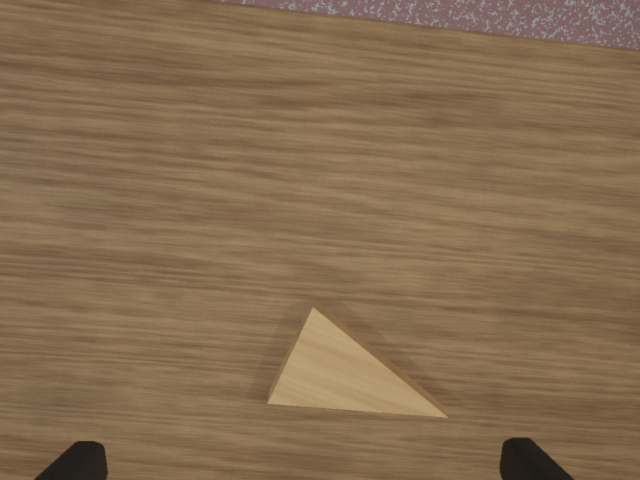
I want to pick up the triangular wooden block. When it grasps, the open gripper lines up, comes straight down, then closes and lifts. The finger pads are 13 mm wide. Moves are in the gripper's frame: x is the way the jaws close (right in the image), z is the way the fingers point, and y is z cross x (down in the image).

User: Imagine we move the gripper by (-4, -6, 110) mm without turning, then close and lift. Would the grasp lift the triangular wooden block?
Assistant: No.
